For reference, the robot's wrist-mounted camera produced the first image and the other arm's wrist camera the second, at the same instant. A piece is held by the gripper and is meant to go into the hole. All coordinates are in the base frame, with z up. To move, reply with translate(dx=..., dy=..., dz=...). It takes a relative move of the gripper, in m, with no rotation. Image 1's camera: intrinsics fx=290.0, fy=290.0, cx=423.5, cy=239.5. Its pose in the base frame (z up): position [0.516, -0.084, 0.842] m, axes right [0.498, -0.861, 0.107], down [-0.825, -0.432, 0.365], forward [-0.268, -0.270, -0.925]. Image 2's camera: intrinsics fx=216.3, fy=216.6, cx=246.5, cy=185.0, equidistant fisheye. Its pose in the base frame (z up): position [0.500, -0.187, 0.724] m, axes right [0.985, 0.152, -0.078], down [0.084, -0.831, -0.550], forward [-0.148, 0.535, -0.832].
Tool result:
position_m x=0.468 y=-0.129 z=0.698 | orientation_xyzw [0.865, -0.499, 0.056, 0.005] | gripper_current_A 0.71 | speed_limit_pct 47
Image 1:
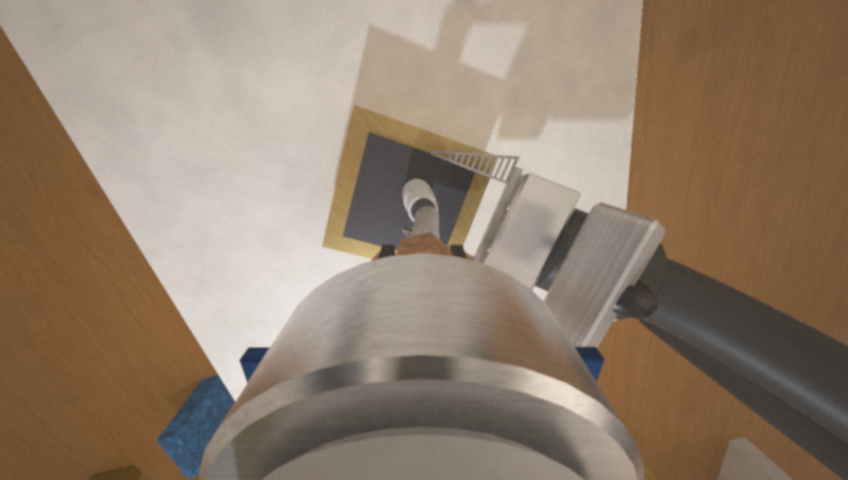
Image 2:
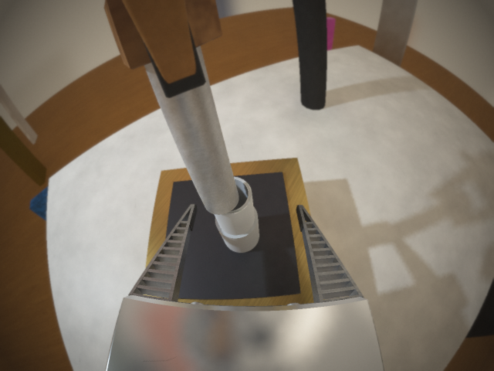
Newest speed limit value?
47%
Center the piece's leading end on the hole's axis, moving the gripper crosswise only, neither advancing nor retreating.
translate(dx=0.003, dy=0.005, dz=0.000)
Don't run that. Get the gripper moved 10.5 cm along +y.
translate(dx=0.000, dy=0.105, dz=0.000)
